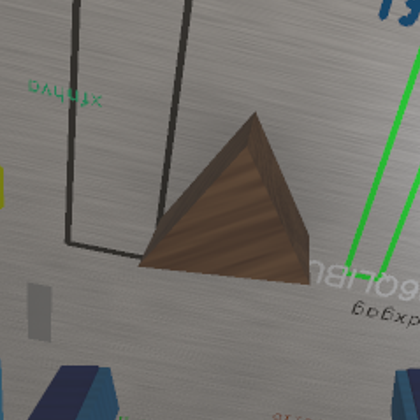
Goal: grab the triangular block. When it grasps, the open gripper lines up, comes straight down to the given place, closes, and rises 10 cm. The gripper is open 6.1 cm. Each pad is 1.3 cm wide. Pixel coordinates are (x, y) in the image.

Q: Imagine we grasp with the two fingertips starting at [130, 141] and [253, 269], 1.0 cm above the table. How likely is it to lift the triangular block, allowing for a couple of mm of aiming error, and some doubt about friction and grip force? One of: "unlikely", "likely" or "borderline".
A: borderline
